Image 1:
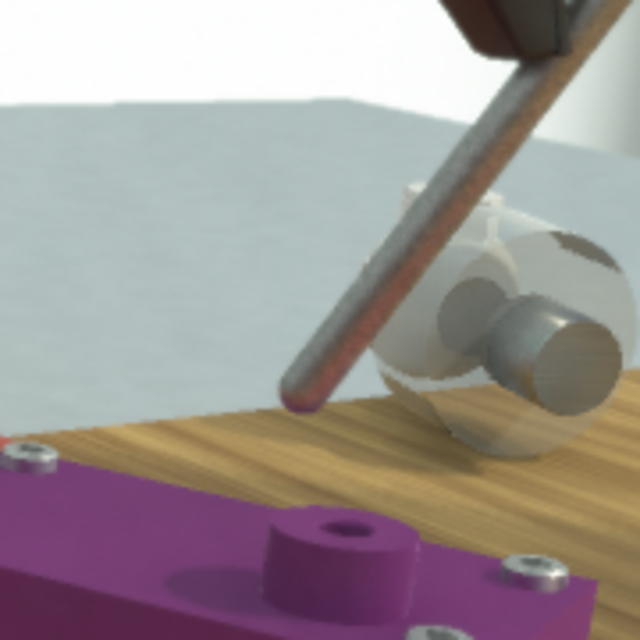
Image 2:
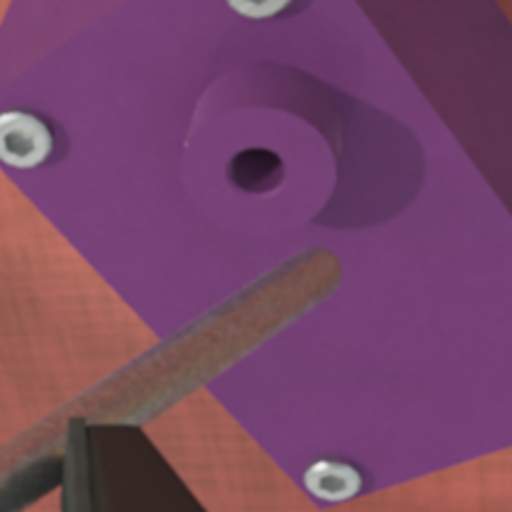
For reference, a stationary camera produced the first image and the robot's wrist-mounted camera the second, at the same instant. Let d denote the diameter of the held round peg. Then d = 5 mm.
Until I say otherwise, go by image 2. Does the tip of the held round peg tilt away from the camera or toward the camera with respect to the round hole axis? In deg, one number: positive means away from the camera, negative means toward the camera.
11
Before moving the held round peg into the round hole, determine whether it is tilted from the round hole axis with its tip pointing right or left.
right
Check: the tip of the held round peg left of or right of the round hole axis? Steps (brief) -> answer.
Tip at (327, 264), round hole at (256, 173)
Gap along the axis ≈ 12.2 mm
Pushed straight in, it lands at (339, 185)
Its miss has a component of 83.2 px right
Scale that way ≈ 10.56 px/mm
Offset = 83.2 / 10.56 = 7.9 mm
So: right
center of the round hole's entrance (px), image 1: (344, 527)
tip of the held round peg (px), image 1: (288, 409)
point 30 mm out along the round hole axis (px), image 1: (388, 228)
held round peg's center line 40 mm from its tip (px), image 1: (553, 61)
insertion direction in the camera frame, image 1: [-0.07, 0.94, 0.35]
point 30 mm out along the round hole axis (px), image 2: (212, 385)
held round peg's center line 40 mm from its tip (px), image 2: (42, 457)
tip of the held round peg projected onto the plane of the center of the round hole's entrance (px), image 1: (272, 528)
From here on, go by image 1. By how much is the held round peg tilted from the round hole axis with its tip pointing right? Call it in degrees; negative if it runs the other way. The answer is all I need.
-29
